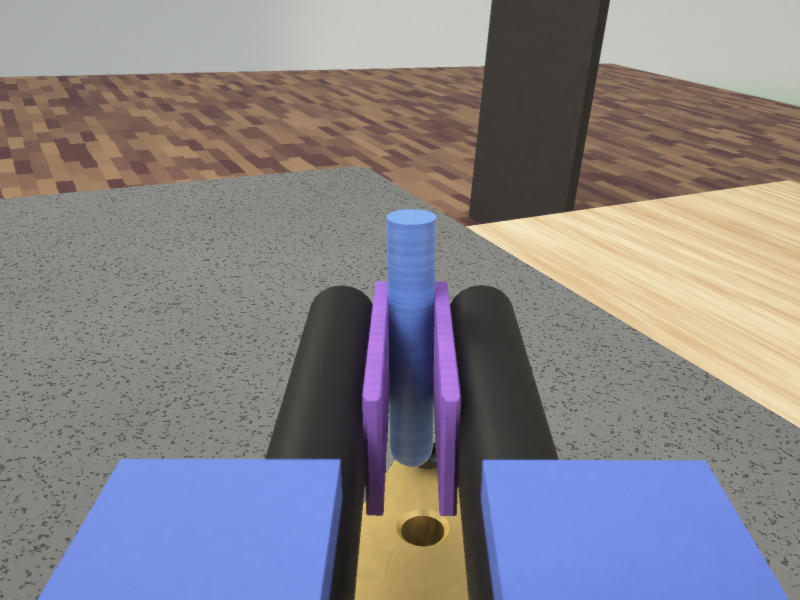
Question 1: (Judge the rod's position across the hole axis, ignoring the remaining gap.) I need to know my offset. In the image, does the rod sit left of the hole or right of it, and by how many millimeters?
Left of it, 2 mm
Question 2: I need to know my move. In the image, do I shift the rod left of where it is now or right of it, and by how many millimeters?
Right of it, 2 mm
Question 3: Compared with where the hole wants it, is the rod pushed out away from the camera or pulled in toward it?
Pushed out
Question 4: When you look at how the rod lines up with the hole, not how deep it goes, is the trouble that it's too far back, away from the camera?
Yes
